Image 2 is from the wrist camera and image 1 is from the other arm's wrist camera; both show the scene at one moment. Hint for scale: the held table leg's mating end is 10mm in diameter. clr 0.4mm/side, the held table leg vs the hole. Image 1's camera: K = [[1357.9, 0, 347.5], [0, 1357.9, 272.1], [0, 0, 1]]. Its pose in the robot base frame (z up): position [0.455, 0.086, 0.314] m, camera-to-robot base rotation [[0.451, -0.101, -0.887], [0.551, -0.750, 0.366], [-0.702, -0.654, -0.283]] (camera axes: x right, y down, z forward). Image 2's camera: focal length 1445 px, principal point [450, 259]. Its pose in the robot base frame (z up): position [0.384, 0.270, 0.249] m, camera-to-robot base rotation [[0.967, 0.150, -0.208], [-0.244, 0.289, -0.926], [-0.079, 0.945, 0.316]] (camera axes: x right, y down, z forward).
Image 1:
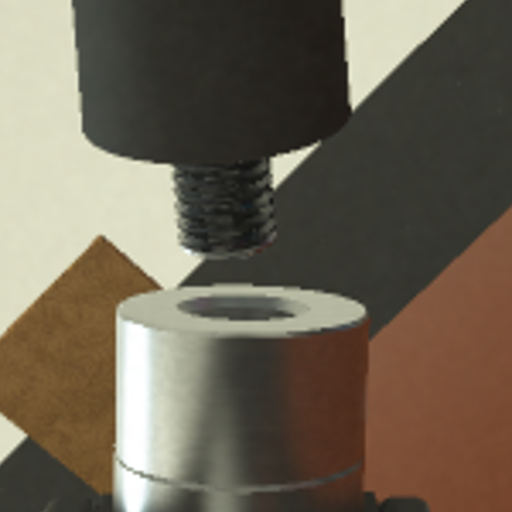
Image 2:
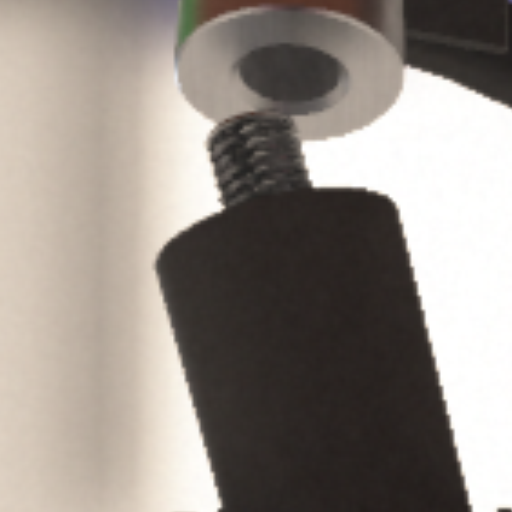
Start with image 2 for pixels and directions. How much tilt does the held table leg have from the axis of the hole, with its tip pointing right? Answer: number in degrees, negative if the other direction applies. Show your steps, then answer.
Tip at [250, 131]
30 mm back along its center line: [319, 397]
If it were straight, that would be at [237, 391]
The difference has a component of 82.3 px right
At about 10.42 px/mm, that's 82.3 / 10.42 = 7.9 mm
Its back end leans asin(7.9 / 30) = 15° that way, so its tip points left
Answer: -15

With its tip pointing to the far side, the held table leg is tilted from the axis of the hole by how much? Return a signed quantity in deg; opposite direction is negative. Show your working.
If it were straight, the held table leg would be seen about 56° from end-on
It's seen about 64° from end-on
Its back end leans 64 - 56 = 8° to the far side, so its tip points to the near side
Answer: -8

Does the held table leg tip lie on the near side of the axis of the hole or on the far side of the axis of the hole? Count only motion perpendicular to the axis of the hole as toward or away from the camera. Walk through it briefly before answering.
Image 2: tip at [250, 131], hole at [290, 81]
Image 1: tip at [227, 240], hole at [243, 307]
Let g be the gap along the axis, d the offset away from image 2's camera, and s the offset to the right in image 2
s ≈ -4.0 mm
In image 2 it looks 5.4 mm out along the axis: 0.81 g + 0.59 d + 0.01 s = 5.4
In image 1 it looks -1.7 mm across the axis (right is positive): -0.99 d + 0.16 s = -1.7
Solving: g = 5.9 mm, d = 1.1 mm
Answer: Far side

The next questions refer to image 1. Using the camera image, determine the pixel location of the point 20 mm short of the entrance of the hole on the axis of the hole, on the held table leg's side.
[247, 99]

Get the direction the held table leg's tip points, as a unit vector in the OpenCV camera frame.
[0.03, 0.90, 0.44]

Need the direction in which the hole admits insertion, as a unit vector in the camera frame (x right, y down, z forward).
[-0.03, 0.99, 0.16]

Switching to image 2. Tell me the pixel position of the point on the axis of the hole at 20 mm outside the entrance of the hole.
[285, 242]

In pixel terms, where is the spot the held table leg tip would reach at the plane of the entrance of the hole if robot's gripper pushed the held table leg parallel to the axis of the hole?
[252, 85]

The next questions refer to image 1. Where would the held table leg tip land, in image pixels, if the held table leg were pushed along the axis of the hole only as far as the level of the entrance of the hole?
[226, 299]
